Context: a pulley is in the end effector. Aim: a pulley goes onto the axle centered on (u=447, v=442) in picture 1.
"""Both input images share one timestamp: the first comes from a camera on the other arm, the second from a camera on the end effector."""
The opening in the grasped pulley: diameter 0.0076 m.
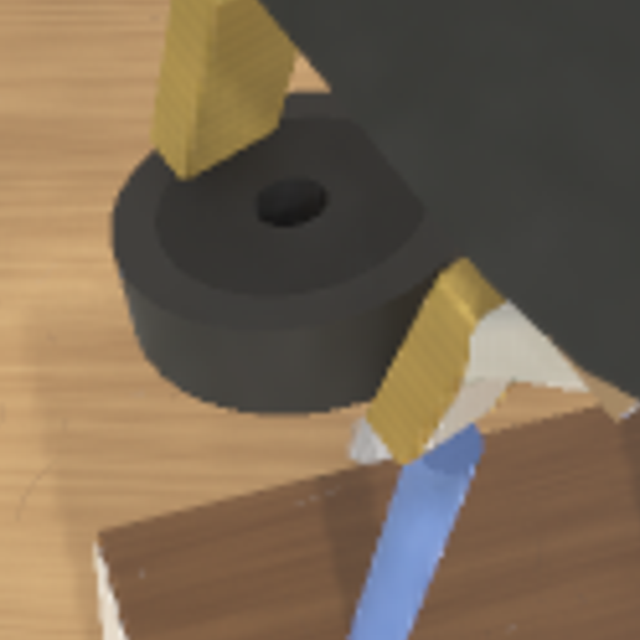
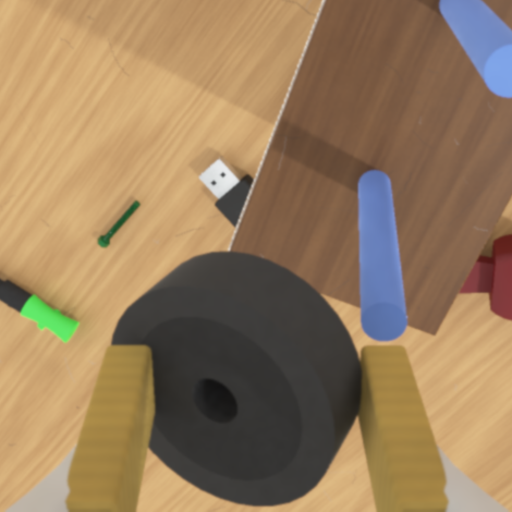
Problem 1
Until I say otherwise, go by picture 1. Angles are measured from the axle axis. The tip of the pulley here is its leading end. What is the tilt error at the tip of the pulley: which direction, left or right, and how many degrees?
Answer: Right, 16°

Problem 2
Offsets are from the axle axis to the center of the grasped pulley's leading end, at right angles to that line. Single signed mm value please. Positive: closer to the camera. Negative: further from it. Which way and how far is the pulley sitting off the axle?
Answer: -9.9

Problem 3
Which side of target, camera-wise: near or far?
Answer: Far.

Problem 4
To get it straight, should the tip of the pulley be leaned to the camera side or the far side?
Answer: Lean it 12° to the far side.

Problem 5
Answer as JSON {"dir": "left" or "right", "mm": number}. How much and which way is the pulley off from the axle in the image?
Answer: {"dir": "left", "mm": 18.2}

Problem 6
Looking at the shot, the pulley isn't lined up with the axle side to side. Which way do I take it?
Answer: Right

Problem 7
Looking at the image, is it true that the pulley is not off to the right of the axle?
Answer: Yes
